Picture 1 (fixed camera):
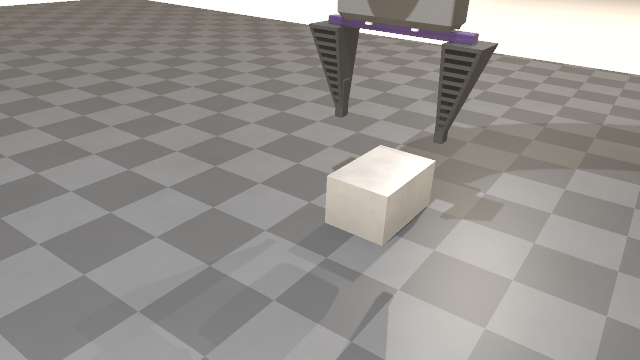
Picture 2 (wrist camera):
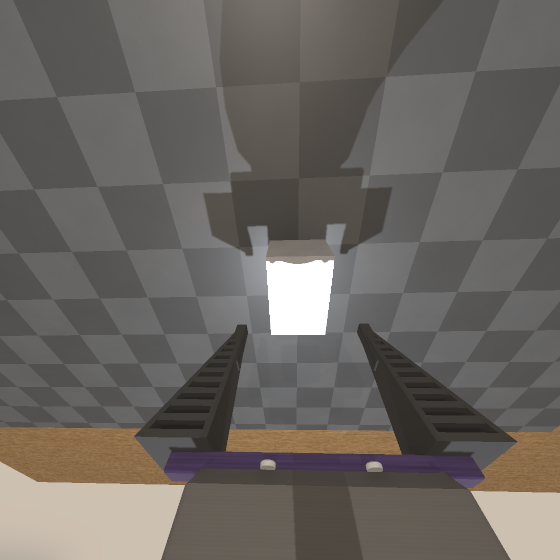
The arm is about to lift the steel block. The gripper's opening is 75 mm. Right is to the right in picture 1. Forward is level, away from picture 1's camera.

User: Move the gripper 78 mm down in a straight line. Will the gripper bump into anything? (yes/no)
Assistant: yes
